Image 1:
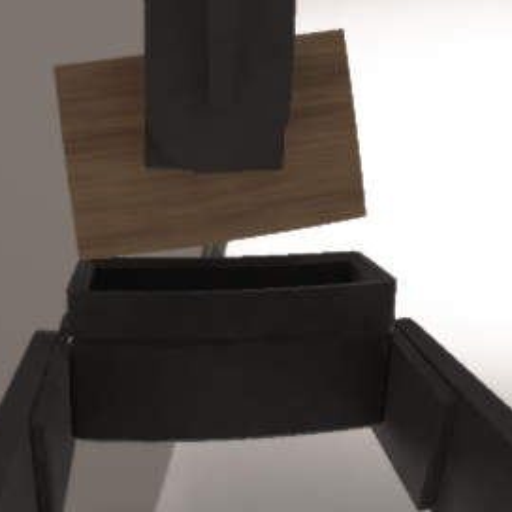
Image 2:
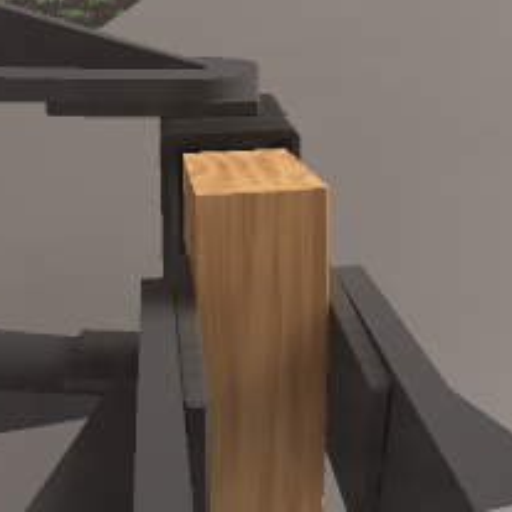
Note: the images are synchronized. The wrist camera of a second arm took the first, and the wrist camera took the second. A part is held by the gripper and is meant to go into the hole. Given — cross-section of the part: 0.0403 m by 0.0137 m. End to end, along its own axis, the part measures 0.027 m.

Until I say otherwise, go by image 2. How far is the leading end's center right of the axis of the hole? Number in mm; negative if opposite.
0.4
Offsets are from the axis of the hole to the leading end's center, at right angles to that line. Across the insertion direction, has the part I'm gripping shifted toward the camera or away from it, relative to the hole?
It has shifted toward the camera.
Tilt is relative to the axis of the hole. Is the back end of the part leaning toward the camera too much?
Yes
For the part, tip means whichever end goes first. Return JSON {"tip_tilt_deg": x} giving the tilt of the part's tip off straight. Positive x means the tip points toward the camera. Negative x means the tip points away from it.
{"tip_tilt_deg": -7}
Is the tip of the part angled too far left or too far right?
Too far left
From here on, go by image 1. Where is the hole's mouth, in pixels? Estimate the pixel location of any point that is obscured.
(229, 272)
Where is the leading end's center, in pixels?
(221, 232)
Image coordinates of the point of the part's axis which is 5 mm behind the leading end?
(217, 199)
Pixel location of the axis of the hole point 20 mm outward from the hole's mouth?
(231, 138)
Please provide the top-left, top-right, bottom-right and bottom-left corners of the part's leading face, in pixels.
(88, 239), (339, 203), (367, 217), (79, 260)
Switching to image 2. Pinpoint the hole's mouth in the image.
(231, 283)
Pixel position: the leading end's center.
(236, 293)
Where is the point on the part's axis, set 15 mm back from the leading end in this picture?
(250, 332)
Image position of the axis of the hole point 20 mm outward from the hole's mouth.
(245, 351)
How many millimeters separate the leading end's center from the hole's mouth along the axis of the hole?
6.2 mm
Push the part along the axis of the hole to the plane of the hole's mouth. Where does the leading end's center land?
(232, 275)
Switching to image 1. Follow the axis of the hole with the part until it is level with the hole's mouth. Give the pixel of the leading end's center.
(220, 272)
